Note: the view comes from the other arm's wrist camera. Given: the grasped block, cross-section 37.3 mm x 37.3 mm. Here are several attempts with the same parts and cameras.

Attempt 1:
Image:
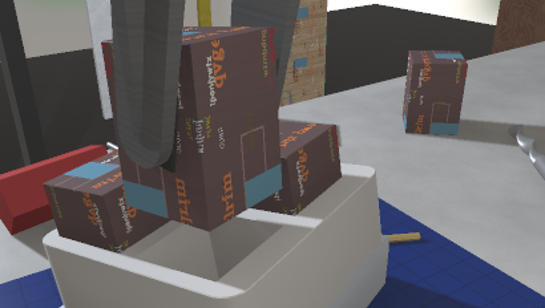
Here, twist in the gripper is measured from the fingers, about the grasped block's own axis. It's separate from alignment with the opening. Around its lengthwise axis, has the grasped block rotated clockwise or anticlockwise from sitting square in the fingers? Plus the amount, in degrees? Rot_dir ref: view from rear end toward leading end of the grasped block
5° anticlockwise
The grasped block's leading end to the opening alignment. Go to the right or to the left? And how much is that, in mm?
1.8 mm left
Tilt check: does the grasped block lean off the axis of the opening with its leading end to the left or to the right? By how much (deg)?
5° left
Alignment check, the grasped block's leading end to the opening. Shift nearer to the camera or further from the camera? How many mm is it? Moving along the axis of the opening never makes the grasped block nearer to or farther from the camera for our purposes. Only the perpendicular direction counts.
1.7 mm further

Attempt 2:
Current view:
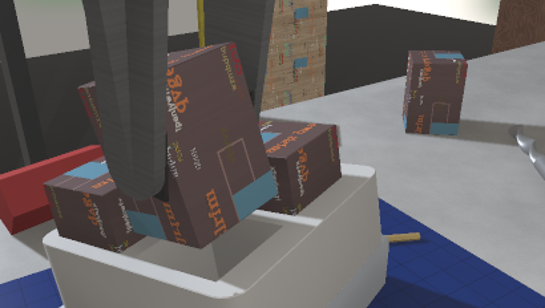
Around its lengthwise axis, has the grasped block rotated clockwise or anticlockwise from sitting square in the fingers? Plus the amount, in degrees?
7° clockwise
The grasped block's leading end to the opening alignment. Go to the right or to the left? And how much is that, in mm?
0.7 mm left
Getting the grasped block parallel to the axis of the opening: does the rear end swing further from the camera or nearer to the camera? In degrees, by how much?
2° nearer
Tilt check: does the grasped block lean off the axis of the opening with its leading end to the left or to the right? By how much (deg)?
6° right
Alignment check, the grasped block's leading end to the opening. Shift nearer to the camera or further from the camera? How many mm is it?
2.5 mm nearer

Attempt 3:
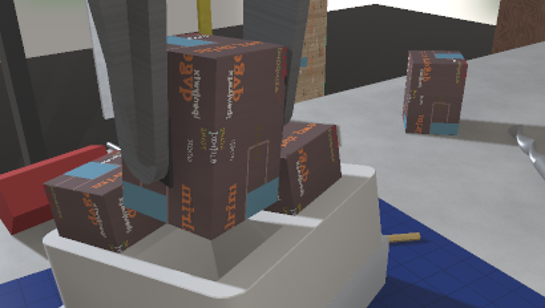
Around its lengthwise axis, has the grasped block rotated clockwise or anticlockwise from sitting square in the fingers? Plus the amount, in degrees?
13° anticlockwise
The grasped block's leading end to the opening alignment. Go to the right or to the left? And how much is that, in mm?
0.2 mm left
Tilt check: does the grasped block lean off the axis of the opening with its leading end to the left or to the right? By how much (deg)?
12° left
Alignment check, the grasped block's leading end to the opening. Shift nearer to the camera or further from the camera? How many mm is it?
0.2 mm further

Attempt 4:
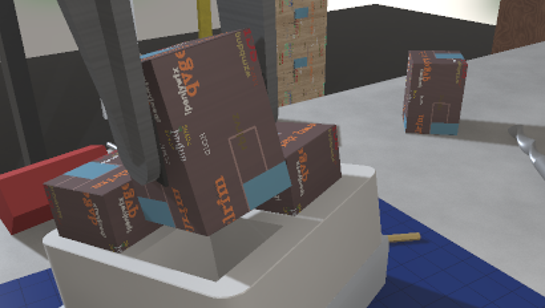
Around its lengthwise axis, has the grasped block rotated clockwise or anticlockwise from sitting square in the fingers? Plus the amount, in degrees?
6° anticlockwise
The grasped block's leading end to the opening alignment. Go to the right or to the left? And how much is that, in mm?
5.4 mm left
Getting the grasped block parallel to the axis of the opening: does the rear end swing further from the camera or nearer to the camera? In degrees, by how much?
4° nearer
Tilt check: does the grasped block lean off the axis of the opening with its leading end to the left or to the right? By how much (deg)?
5° right
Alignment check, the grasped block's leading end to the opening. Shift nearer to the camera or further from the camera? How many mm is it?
0.4 mm nearer

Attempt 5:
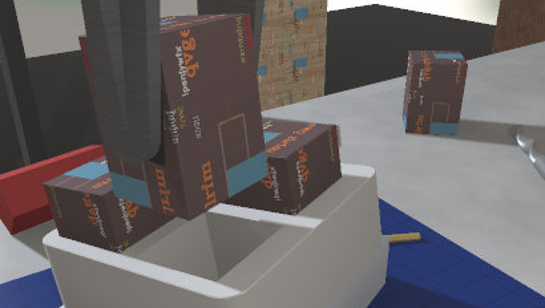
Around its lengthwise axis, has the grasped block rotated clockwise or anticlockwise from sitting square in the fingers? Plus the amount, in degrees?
4° clockwise
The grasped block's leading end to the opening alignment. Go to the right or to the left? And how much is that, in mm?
2.0 mm right
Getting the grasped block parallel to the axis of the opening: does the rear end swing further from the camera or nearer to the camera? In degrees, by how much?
1° further
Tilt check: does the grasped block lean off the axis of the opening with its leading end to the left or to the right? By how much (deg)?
2° left
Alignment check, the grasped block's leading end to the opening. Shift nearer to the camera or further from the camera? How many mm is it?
1.5 mm nearer

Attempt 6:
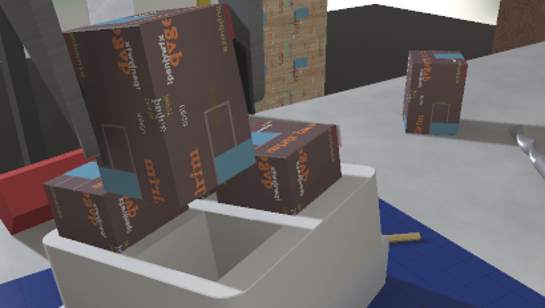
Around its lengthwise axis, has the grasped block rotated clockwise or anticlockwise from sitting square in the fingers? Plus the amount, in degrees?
28° anticlockwise
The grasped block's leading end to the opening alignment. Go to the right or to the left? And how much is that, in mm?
4.9 mm right
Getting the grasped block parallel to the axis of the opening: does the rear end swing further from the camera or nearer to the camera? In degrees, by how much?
0°
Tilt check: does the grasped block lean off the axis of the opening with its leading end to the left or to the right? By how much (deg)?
0°
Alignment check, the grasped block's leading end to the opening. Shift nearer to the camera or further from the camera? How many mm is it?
5.0 mm nearer

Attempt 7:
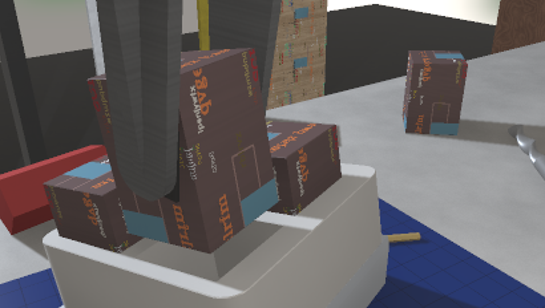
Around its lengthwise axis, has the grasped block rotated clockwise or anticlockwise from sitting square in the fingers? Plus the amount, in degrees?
0°
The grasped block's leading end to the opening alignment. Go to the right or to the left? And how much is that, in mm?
0.0 mm
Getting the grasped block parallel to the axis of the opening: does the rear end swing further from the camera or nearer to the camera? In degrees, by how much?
0°
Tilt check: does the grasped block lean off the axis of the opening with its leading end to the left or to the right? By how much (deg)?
0°
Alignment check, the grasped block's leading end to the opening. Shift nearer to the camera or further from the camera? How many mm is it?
0.0 mm

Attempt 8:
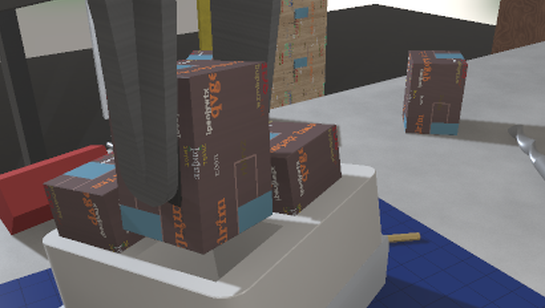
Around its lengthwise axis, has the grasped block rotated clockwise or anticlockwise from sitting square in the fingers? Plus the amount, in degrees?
0°
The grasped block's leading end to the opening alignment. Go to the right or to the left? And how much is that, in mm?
2.1 mm right
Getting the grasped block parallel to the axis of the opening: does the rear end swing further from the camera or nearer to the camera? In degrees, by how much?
3° nearer
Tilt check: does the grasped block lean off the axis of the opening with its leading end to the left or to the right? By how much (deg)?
7° left
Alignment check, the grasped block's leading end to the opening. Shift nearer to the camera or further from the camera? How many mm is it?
2.8 mm nearer
